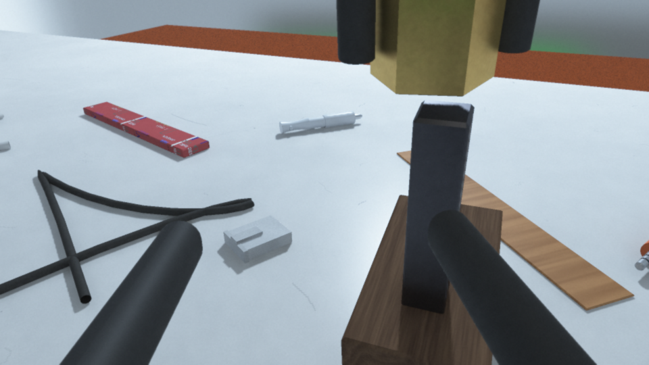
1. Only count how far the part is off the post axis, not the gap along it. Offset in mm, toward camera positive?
-4.1 mm
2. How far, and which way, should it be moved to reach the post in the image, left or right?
4.0 mm right
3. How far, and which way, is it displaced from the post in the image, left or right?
4.0 mm left
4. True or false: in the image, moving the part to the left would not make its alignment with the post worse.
False
